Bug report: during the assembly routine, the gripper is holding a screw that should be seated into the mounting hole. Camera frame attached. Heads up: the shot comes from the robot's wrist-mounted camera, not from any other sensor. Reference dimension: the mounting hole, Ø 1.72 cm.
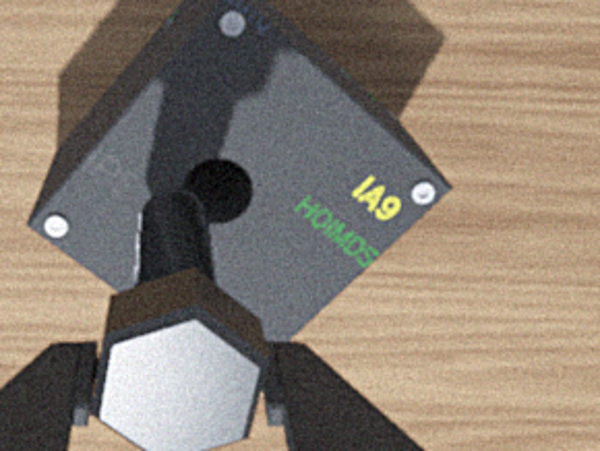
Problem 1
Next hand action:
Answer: Tilt the screw's back end 3° to the far side, pivoting on its tip. Move the screw 10.6 mm right and 1.8 mm to the near side. Then push it straight in.
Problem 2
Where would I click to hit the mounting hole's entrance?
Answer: [217, 191]
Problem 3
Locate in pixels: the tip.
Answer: [173, 219]
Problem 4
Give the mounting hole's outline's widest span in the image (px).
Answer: 72 px
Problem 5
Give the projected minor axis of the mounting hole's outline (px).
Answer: 66 px
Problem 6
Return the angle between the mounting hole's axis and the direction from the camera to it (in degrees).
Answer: 22°
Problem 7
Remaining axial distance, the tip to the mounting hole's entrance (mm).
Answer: 11.1 mm
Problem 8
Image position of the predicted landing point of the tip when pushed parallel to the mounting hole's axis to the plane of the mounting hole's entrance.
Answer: [173, 200]
